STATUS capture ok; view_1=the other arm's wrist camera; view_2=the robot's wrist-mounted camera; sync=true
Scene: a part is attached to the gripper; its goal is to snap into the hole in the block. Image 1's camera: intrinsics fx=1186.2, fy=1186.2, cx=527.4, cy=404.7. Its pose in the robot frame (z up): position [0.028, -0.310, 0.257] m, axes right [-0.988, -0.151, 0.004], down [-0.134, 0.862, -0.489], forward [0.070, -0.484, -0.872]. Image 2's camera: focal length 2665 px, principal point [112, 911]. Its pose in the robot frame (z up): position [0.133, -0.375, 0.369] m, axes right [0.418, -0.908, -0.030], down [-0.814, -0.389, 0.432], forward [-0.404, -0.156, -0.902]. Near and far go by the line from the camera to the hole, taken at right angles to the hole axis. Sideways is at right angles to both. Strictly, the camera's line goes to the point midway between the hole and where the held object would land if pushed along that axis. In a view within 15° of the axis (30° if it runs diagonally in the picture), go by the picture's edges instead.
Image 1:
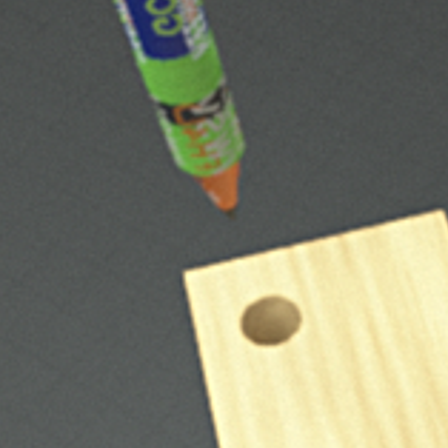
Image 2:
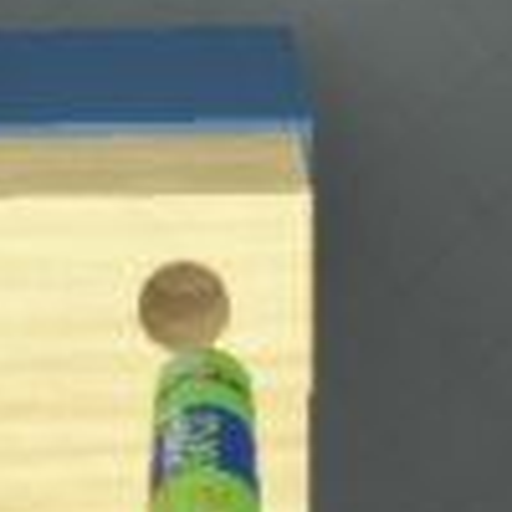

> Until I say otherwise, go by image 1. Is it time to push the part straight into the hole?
No. Move the part 1 mm right and 2 mm towards the camera. Then slide it straight in.
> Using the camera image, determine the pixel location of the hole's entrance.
[271, 319]
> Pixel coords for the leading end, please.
[232, 217]
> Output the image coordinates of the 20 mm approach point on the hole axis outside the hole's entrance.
[243, 237]
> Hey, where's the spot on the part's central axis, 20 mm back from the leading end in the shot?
[196, 111]
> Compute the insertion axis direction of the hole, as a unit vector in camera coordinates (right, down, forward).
[0.00, 0.49, 0.87]
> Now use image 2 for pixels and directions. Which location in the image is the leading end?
[203, 356]
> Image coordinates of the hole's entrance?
[183, 308]
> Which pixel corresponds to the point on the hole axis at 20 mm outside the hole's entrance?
[182, 358]
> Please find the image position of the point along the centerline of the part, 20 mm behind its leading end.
[203, 415]
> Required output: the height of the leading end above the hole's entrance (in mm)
22
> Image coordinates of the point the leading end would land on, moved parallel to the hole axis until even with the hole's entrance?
[203, 301]
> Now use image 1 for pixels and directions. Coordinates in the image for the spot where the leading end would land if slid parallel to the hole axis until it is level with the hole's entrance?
[263, 310]
